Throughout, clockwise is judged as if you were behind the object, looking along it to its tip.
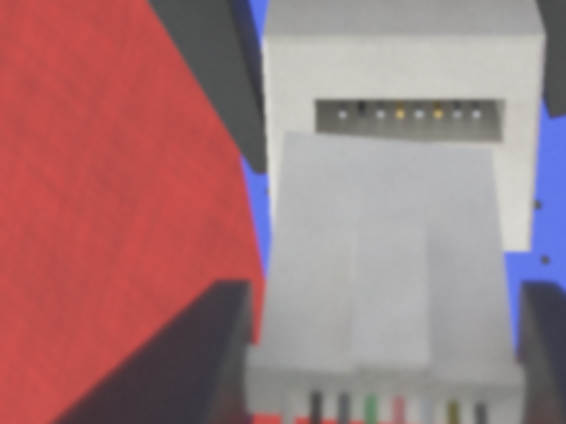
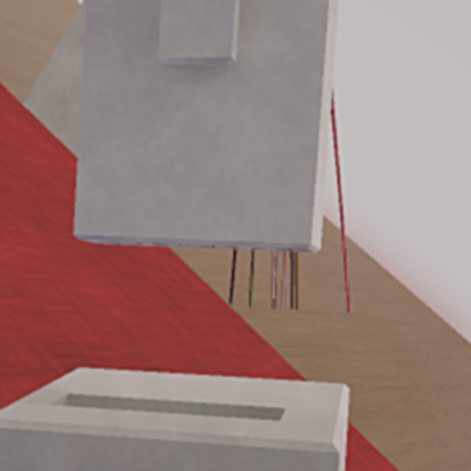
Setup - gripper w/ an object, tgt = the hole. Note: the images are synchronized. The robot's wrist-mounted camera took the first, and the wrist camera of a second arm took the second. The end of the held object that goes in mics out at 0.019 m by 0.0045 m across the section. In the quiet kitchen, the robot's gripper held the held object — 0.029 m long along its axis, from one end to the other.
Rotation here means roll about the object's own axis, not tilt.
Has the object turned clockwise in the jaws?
yes
